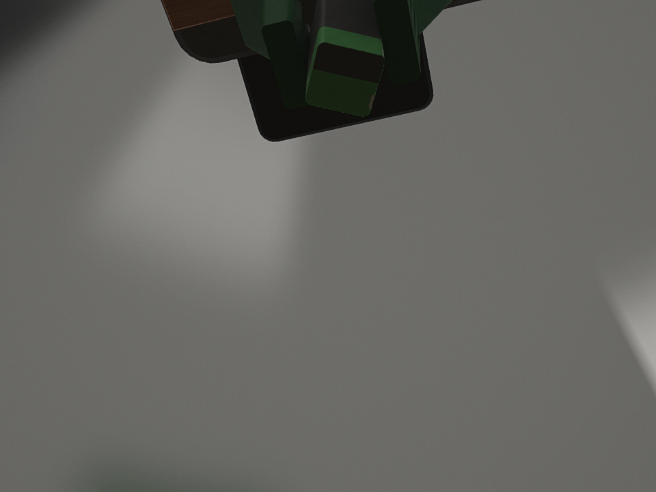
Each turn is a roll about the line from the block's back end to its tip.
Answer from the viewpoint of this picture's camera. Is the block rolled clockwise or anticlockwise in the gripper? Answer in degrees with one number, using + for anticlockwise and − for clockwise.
-27
